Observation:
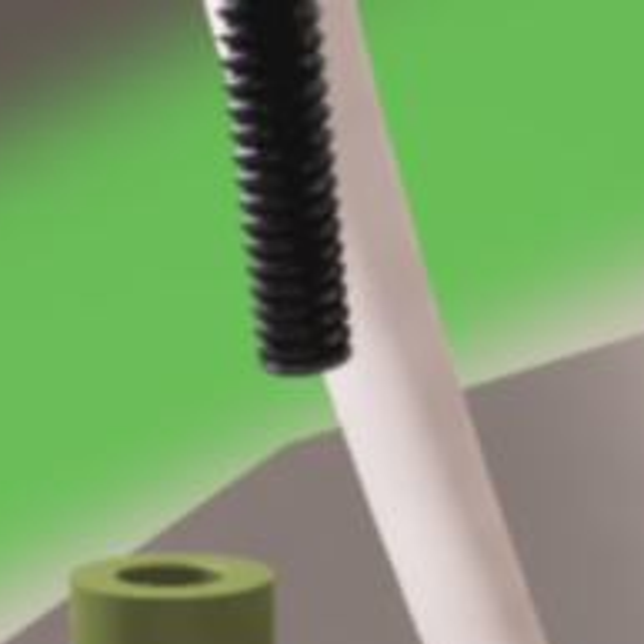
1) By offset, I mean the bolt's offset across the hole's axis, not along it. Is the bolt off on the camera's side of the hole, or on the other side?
the camera's side
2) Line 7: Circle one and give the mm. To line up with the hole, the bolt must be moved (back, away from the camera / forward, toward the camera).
Back, away from the camera, 1.8 mm
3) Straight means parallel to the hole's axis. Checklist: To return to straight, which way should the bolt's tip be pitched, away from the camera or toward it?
The tip should be pitched 14° toward the camera.
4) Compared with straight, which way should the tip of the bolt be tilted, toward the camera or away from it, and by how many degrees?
Toward the camera, 14°
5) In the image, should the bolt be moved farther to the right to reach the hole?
No
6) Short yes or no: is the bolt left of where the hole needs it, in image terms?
No
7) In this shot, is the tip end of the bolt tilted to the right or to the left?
It's tilted to the right.
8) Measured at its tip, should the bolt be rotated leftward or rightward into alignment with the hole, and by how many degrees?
Leftward, 7°
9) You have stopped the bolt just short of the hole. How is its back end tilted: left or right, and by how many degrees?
Left, 7°
